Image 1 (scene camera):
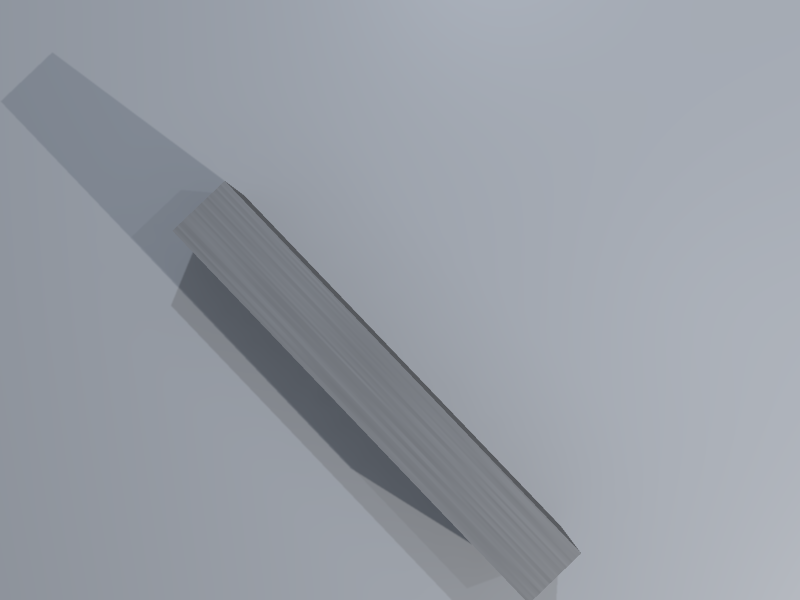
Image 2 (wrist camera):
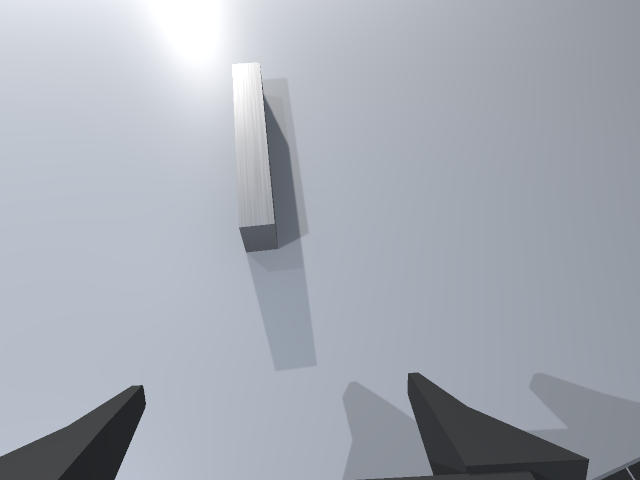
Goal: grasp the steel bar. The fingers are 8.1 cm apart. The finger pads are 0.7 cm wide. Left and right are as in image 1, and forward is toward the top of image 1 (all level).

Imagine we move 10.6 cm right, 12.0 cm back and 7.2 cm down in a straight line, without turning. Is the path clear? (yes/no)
yes
